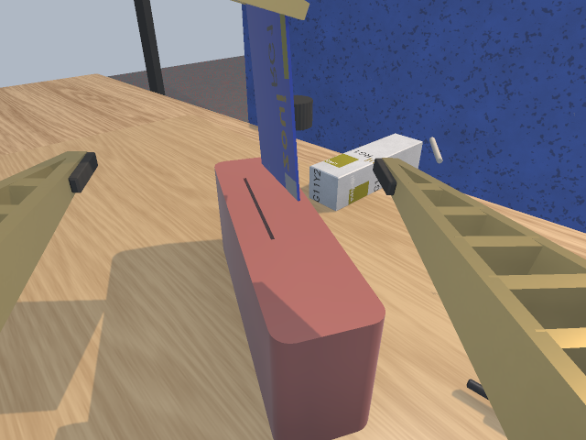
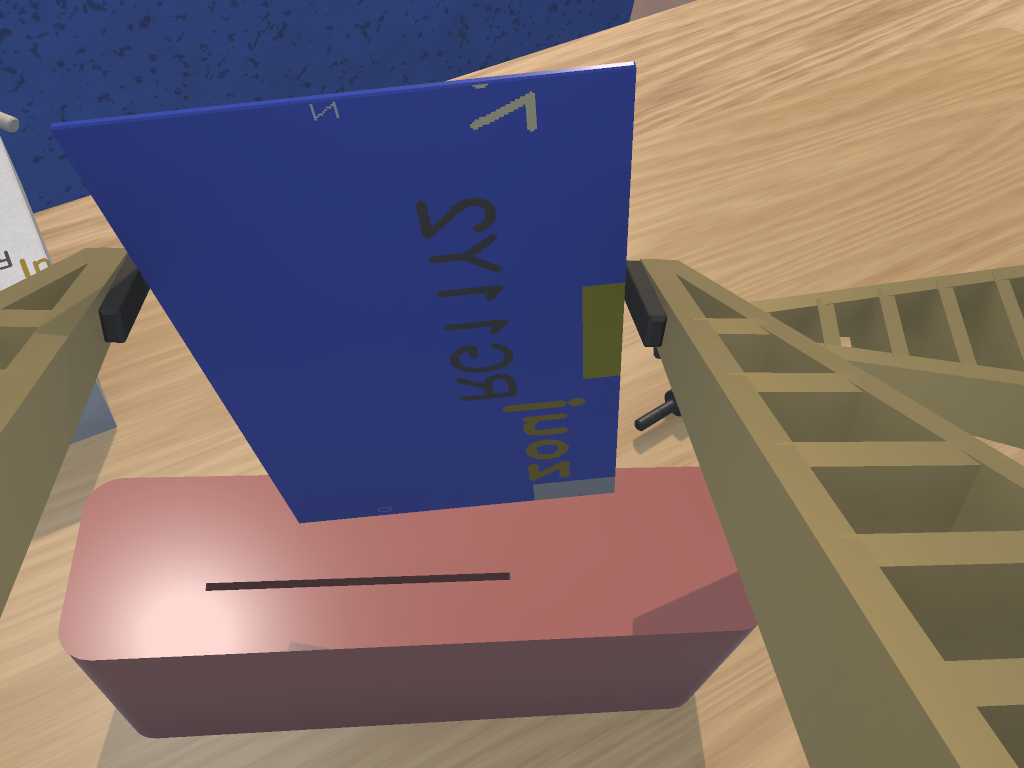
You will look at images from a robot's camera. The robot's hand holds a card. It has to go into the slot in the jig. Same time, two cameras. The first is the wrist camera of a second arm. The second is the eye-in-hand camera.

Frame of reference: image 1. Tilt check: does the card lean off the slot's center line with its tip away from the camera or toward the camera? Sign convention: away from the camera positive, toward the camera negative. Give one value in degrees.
-10
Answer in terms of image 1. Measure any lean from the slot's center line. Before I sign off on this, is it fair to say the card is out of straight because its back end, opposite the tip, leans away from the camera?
Yes
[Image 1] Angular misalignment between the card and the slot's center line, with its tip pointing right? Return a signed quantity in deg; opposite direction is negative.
3
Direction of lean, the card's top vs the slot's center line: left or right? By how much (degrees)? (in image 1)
left, 3°
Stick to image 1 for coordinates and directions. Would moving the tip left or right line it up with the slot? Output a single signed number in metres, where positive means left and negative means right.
0.0086
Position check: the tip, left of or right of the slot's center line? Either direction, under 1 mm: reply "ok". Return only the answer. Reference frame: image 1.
right
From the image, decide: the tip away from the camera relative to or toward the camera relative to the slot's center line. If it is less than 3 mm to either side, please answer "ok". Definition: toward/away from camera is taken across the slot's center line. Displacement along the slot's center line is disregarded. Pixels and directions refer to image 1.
toward
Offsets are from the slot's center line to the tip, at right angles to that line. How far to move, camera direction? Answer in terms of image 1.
14.9 mm away from the camera.
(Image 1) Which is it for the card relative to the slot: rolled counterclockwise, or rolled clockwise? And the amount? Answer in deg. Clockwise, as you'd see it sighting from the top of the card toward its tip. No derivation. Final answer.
clockwise, 1°
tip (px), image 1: (277, 179)
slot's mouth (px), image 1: (256, 204)
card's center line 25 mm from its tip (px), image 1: (271, 110)
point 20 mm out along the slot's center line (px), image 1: (254, 161)
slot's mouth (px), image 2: (361, 581)
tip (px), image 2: (456, 506)
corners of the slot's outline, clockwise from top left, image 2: (211, 583), (505, 572), (505, 579), (210, 590)
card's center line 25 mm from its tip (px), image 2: (435, 432)
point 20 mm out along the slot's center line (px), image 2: (357, 533)
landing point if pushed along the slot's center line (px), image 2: (450, 552)
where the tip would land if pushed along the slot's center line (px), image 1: (278, 222)
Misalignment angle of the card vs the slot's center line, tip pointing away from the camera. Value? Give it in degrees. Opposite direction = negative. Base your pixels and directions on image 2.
1
